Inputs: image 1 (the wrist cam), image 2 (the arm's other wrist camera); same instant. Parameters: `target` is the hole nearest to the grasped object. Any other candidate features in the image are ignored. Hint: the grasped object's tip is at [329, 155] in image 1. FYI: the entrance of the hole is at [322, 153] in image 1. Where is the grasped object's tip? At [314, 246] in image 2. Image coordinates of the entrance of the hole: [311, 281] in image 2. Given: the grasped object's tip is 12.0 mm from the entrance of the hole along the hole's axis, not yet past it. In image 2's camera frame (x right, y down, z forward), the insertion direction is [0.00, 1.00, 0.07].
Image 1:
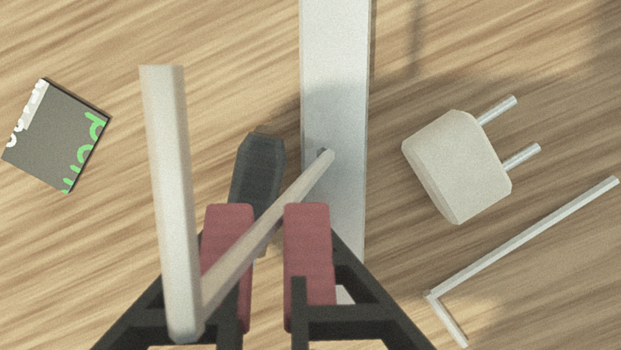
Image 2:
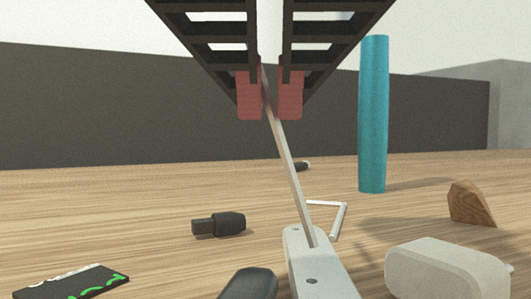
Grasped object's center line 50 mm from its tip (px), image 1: [276, 215]
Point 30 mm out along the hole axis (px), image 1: [332, 179]
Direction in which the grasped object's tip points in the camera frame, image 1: [0.25, -0.28, 0.93]
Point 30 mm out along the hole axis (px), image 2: [312, 200]
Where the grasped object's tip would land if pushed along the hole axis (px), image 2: [313, 278]
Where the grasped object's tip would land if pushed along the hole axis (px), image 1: [325, 146]
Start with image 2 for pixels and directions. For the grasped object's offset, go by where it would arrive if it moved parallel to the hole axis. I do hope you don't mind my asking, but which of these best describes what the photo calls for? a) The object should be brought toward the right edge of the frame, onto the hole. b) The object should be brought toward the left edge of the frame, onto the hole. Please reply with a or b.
b
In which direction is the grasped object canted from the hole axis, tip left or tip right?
Right
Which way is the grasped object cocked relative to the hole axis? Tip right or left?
Right
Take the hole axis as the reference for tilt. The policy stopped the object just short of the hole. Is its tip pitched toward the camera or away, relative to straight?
Its tip is pitched away from the camera.
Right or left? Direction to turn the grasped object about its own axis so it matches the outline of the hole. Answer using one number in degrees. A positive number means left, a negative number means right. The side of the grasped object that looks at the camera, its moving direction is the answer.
-1.1
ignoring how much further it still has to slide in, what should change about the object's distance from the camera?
make it closer
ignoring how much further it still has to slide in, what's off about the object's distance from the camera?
it's too far
